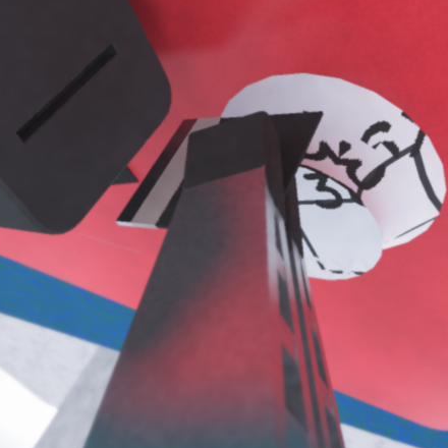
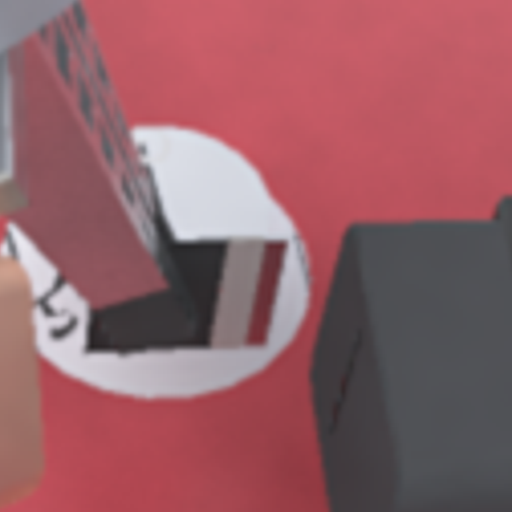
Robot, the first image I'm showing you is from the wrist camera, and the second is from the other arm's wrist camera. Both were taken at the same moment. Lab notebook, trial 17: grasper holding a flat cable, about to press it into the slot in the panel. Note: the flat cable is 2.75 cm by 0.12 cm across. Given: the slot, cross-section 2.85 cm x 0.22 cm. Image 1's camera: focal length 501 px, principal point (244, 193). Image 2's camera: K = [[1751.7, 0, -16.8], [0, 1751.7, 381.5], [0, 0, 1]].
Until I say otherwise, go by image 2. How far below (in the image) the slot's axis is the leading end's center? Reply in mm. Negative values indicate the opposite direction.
-15.9

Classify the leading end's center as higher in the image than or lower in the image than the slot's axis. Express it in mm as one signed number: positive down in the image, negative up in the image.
-15.9

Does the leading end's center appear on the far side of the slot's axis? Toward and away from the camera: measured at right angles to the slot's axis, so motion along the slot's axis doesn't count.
Yes

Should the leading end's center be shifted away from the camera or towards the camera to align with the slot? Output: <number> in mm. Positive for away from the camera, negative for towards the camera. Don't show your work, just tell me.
-10.6

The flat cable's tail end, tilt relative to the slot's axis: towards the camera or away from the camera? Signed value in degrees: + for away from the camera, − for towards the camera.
-3

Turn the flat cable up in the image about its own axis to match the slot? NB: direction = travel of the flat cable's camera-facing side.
No
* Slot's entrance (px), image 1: (72, 88)
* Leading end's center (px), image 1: (153, 168)
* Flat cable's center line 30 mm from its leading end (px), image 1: (284, 169)
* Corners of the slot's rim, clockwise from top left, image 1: (17, 132), (112, 43), (118, 52), (25, 142)
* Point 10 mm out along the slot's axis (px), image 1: (110, 85)
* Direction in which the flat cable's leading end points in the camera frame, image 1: [-0.82, -0.03, 0.57]
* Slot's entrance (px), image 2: (343, 385)
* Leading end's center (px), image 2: (276, 292)
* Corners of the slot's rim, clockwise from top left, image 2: (358, 329), (360, 340), (330, 437), (328, 427)
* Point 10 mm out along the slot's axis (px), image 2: (283, 387)
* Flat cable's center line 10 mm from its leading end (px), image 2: (218, 295)
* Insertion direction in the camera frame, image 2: [1.00, -0.02, 0.01]
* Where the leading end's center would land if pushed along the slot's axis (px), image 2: (328, 291)
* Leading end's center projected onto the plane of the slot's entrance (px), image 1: (121, 167)
